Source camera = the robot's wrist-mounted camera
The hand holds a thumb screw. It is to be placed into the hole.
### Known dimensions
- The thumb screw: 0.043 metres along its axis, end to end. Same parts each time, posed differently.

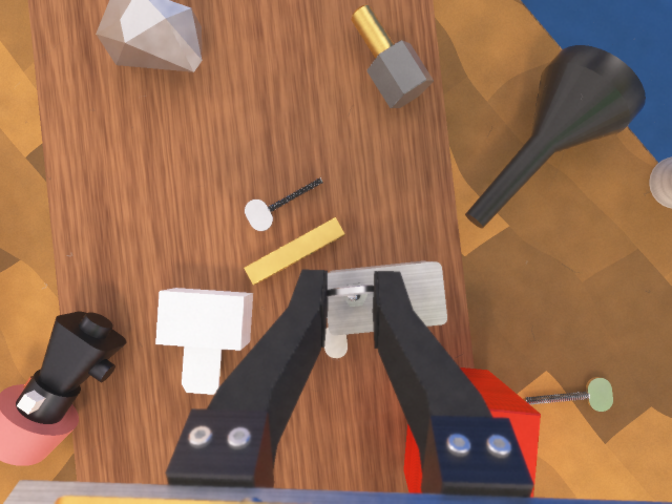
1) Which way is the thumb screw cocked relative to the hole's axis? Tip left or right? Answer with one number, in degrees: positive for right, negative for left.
+1
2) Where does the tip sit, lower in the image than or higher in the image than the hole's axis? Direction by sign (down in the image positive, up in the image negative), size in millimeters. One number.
+0.5
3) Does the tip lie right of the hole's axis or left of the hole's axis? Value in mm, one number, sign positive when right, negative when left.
-1.1
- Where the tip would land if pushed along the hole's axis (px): [352, 296]
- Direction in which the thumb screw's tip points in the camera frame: [0.06, 0.15, 0.99]

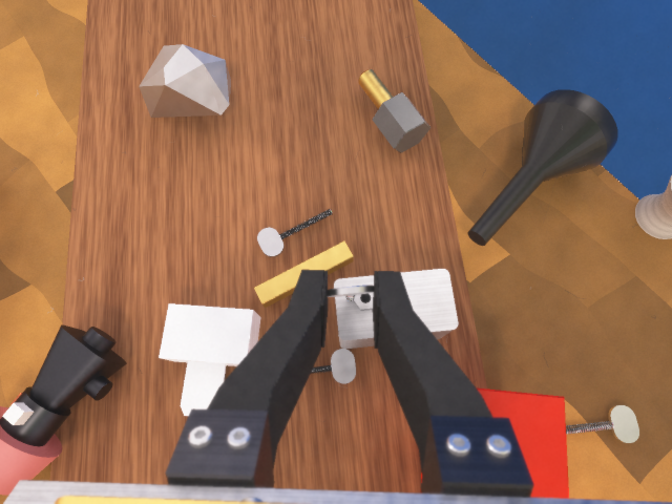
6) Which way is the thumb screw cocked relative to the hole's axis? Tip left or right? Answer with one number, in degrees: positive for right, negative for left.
+1
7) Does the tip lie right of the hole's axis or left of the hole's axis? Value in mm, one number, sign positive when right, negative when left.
-6.7
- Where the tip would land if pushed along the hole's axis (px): [350, 298]
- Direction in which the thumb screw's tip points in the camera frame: [0.03, 0.15, 0.99]
